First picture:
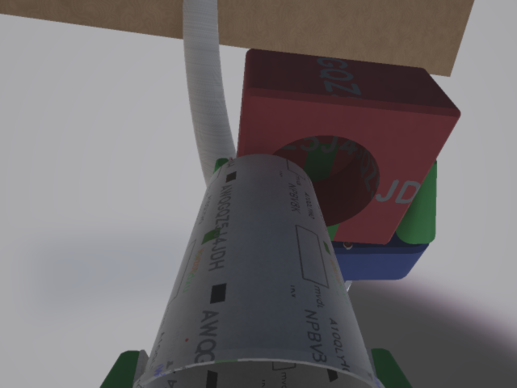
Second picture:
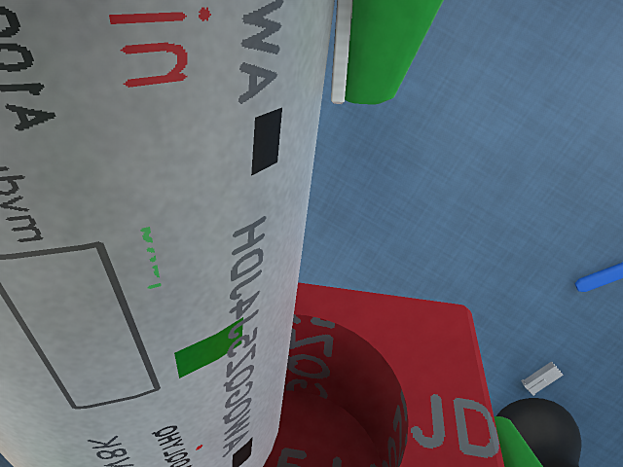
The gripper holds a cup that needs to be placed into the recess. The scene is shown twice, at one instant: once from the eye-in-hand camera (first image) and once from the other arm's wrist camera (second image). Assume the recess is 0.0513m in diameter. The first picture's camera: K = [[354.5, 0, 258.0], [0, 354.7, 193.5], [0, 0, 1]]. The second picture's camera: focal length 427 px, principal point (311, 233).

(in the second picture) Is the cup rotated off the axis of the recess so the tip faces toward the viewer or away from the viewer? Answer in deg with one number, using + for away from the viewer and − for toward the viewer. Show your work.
If it were straight, the cup would be seen about 35° from end-on
It's seen about 37° from end-on
Its tail end leans 37 - 35 = 2° away from the viewer, so its tip points toward the viewer
Answer: -2

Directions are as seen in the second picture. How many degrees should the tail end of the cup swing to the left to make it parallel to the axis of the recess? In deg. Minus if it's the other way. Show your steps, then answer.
Tip at (168, 413)
50 mm back along its center line: (112, 192)
If it were straight, that would be at (113, 198)
The difference has a component of 2.9 px to the left
At about 7.84 px/mm, that's 2.9 / 7.84 = 0.4 mm
Its tail end leans asin(0.4 / 50) = 0° that way
Answer: 0

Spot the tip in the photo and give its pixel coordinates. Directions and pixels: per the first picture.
(260, 198)

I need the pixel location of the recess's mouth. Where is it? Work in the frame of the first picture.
(316, 187)

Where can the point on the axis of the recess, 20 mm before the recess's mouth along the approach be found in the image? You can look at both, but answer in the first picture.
(323, 223)

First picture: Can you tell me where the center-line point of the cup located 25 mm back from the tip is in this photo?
(259, 243)

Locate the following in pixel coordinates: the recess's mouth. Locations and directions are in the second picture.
(286, 401)

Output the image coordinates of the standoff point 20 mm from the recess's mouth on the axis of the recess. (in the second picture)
(287, 336)

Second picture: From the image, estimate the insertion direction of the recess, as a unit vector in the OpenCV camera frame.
[-0.04, 0.82, 0.57]

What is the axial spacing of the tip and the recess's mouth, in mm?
1.0

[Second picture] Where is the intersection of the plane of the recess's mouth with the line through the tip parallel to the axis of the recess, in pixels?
(169, 416)

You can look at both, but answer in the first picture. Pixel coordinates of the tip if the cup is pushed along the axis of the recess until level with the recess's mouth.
(260, 196)

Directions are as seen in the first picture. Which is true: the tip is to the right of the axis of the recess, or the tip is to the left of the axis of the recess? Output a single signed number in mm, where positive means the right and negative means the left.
-24.0
